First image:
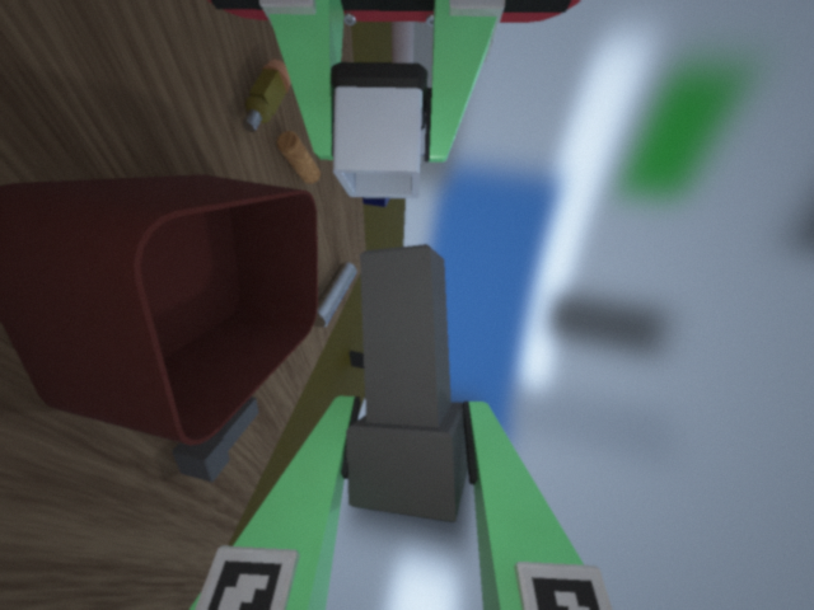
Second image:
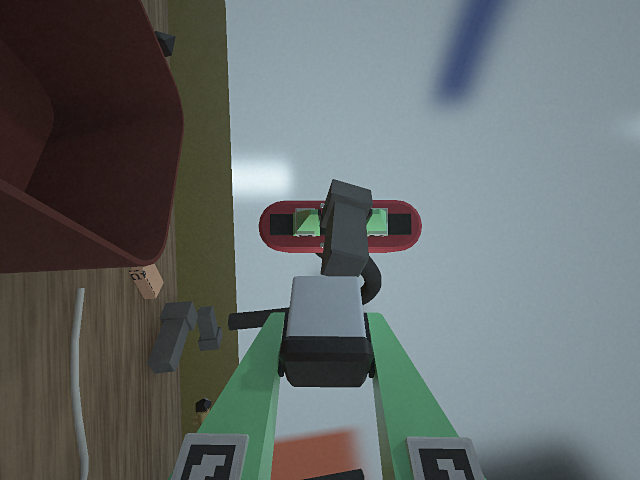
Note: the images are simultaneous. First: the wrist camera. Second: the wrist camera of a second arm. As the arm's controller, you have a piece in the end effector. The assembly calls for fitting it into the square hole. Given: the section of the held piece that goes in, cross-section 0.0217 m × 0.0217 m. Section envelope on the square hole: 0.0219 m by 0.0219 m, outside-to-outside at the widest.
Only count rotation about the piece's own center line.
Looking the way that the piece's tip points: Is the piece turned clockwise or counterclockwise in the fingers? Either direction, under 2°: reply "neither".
counterclockwise
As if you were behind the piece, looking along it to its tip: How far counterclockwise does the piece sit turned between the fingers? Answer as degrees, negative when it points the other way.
+16
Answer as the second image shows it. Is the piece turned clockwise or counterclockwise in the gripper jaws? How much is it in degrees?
clockwise, 16°
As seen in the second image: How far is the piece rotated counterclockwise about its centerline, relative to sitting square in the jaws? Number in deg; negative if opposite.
-16
